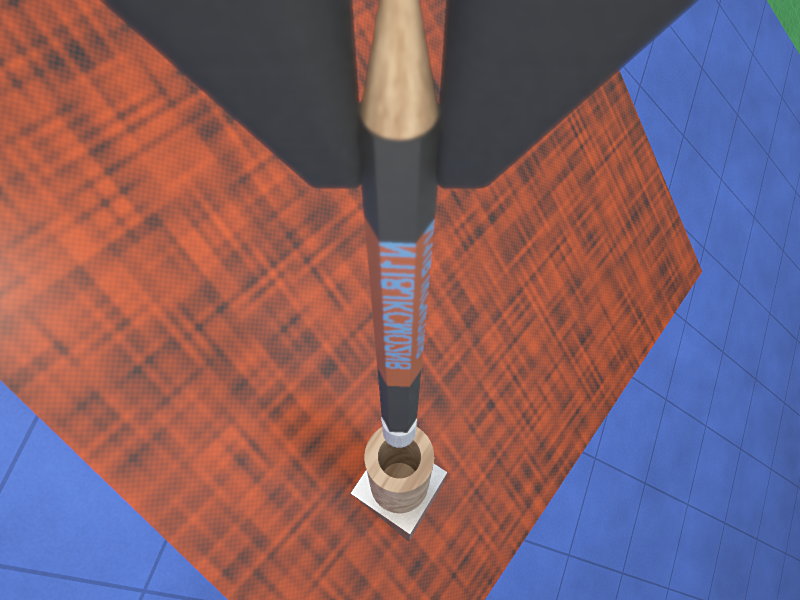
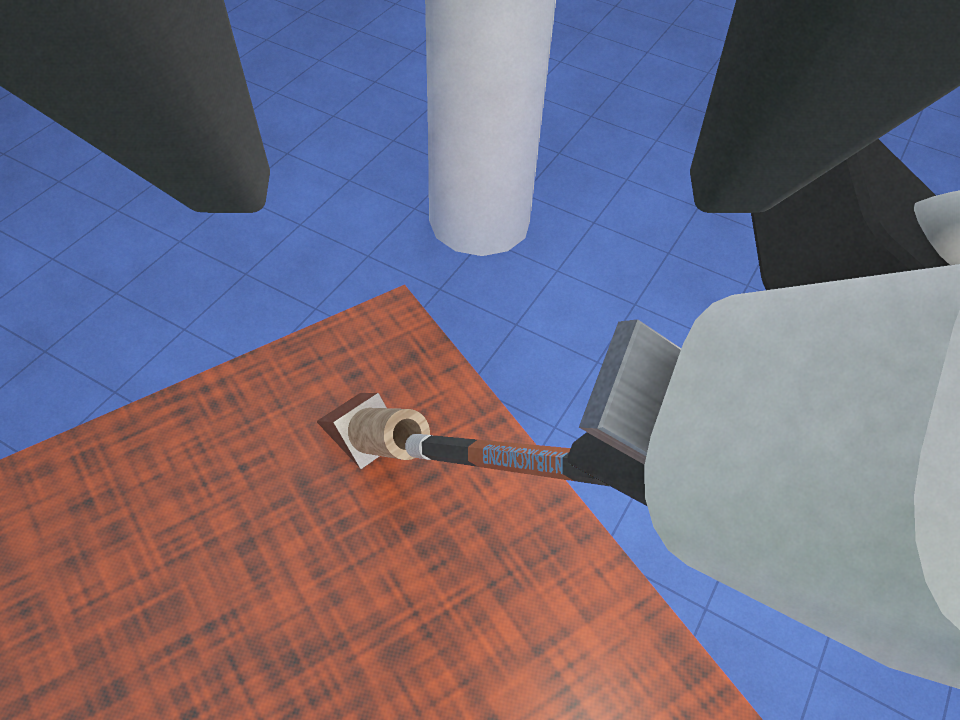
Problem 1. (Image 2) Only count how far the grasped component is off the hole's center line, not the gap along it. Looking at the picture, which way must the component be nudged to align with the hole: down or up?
Up
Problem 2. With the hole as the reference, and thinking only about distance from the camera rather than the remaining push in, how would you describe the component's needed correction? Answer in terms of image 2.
Further from the camera
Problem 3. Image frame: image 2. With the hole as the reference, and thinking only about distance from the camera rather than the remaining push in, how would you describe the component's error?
Closer to the camera than the target
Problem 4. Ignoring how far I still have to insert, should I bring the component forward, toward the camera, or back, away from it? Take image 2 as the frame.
I should bring it back.
